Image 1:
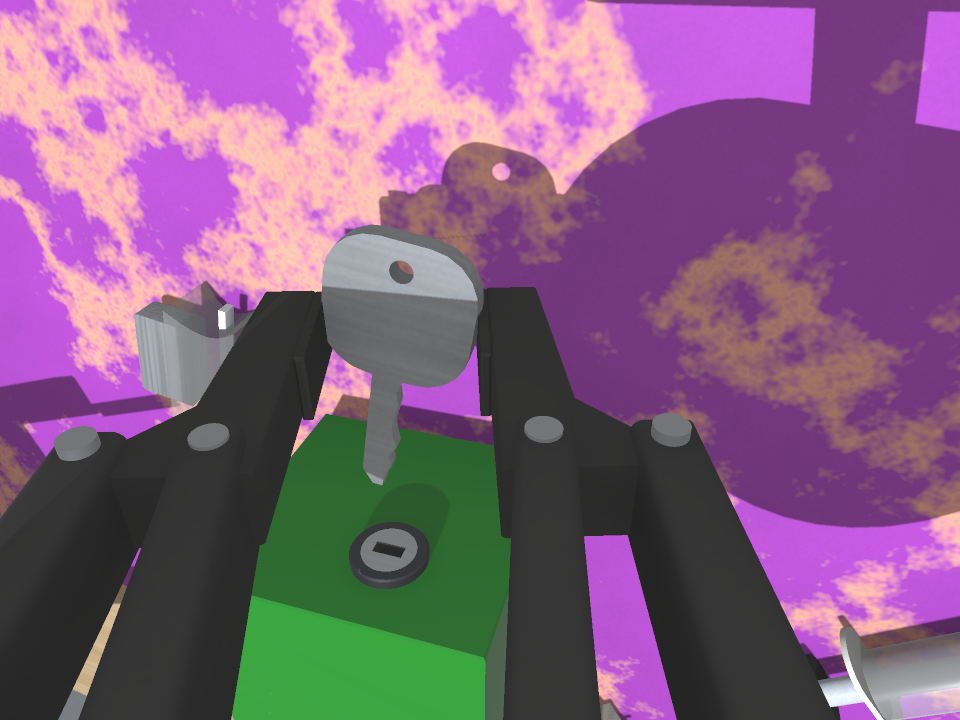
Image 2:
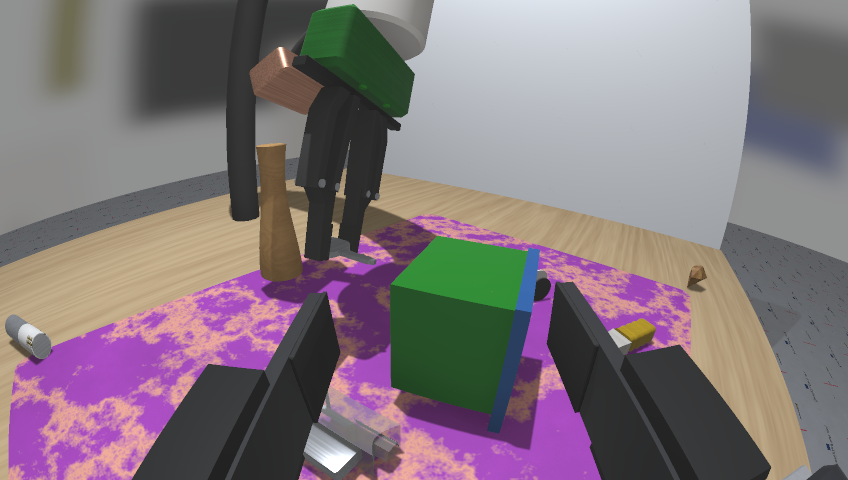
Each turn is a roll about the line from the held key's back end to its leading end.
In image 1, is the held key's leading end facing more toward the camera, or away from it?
away
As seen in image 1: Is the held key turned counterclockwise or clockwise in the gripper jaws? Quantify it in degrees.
16° clockwise
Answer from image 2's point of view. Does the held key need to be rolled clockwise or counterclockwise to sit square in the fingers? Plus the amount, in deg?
16° clockwise
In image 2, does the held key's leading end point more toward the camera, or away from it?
toward
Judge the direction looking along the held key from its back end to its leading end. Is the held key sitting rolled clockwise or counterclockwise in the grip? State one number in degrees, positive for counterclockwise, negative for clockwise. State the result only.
-16
